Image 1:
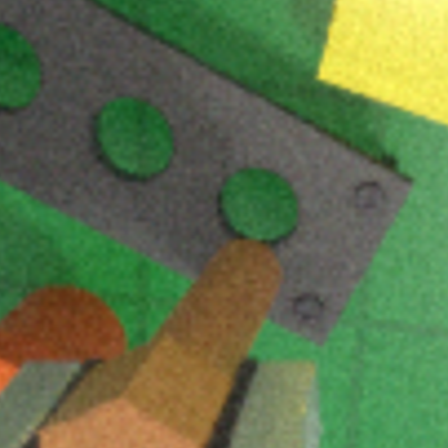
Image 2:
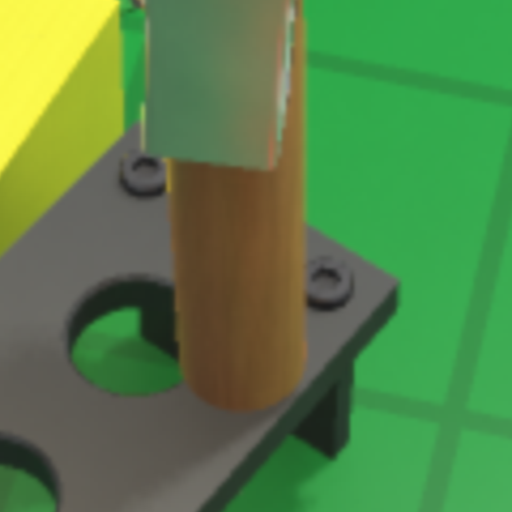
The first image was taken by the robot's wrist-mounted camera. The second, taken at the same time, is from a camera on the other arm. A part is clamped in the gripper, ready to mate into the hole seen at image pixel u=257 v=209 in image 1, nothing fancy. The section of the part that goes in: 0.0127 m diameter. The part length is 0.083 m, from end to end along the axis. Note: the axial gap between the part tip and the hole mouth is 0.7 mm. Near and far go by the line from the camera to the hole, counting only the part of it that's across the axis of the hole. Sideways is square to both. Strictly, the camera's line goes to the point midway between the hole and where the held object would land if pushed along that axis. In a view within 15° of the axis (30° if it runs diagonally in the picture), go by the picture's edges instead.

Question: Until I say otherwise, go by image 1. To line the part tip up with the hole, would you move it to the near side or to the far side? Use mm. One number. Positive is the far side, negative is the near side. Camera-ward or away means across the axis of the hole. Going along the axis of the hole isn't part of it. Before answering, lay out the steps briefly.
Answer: Image 1: tip at [246, 272], hole at [257, 209]
Image 2: tip at [243, 363], hole at [136, 334]
Let g be the gap along the axis, d the offset away from image 1's camera, and s the offset to the right in image 1
s ≈ 3.7 mm
In image 1 it looks 10.5 mm out along the axis: 0.29 g + 0.96 d - 0.03 s = 10.5
In image 2 it looks -3.3 mm out along the axis: 0.55 g - 0.56 d + 0.62 s = -3.3
Solving: g = 0.8 mm, d = 10.8 mm
Final answer: -10.8
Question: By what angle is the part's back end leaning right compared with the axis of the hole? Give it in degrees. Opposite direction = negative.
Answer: -1
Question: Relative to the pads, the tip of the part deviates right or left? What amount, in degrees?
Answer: 0 deg
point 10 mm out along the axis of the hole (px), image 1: [248, 224]
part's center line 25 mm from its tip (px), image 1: [220, 315]
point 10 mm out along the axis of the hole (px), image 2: [134, 277]
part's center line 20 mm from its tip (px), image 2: [238, 247]
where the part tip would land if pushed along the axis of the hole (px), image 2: [243, 367]
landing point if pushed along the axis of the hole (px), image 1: [247, 271]
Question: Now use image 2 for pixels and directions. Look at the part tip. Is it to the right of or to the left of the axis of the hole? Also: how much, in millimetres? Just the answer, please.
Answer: 10.7 mm right
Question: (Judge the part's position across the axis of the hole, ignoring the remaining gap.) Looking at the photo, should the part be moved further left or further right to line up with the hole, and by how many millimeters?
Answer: Further left, 10.7 mm
